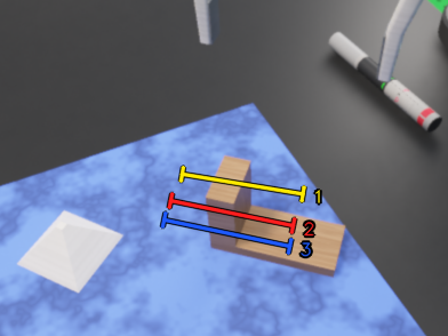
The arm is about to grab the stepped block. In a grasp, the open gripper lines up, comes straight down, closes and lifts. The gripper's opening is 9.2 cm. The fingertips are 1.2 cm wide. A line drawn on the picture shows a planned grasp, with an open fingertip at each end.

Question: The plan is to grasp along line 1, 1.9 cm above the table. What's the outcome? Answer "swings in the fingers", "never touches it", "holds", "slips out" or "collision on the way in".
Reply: never touches it
